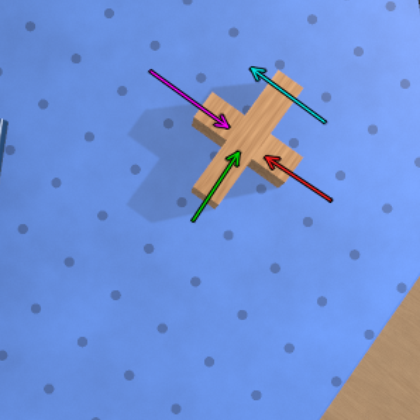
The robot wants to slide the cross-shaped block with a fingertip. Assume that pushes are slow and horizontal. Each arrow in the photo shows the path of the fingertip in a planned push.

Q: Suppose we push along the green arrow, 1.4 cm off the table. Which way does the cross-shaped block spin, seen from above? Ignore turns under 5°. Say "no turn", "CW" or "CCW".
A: no turn
